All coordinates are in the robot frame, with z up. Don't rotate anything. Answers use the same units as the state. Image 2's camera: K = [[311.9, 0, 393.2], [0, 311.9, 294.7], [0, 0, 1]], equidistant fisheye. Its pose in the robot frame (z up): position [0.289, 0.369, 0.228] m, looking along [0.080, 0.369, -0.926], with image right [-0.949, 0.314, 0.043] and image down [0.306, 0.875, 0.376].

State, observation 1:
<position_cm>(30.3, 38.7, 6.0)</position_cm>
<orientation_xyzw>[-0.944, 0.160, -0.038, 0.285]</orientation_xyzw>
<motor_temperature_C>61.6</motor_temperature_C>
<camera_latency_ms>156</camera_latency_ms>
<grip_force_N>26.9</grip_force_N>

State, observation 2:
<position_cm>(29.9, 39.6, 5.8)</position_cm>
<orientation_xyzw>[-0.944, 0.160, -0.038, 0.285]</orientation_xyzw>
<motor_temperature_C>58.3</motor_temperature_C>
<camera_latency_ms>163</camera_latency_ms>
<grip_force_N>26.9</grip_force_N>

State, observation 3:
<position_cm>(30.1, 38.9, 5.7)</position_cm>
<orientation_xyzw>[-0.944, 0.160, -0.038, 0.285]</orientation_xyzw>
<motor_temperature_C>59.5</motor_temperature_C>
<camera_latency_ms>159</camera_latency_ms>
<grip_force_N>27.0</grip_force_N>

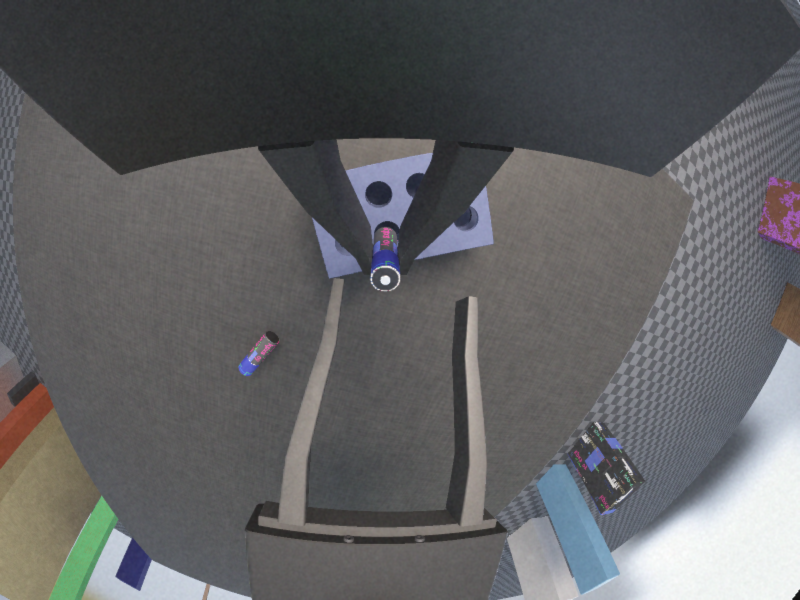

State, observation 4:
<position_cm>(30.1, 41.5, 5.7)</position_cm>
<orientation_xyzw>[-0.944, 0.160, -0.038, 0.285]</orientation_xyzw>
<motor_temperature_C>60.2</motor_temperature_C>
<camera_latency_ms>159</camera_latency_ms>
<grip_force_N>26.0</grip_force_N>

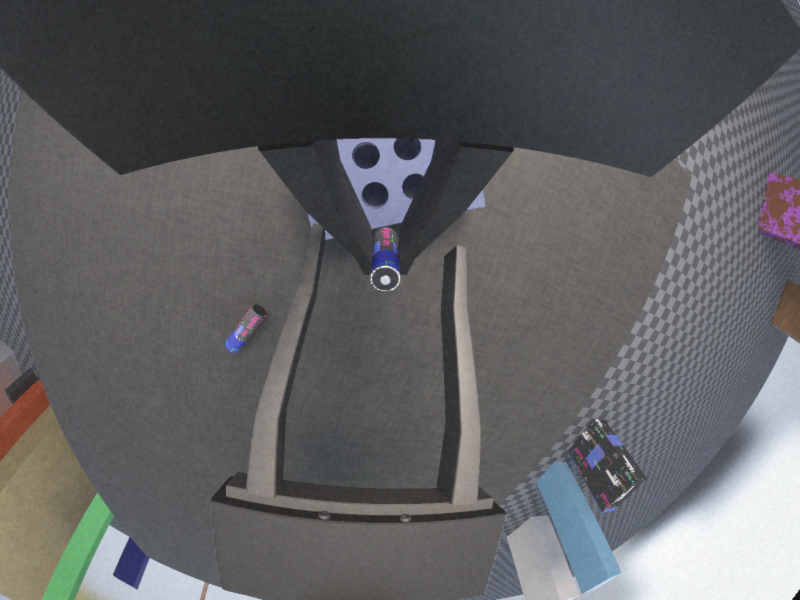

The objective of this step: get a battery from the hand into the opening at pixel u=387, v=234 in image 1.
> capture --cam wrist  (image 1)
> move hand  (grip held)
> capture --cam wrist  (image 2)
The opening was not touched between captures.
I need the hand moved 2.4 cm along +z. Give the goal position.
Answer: (30.1, 41.5, 8.1)
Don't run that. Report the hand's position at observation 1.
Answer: (30.3, 38.7, 6.0)
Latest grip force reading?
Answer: 26.0 N
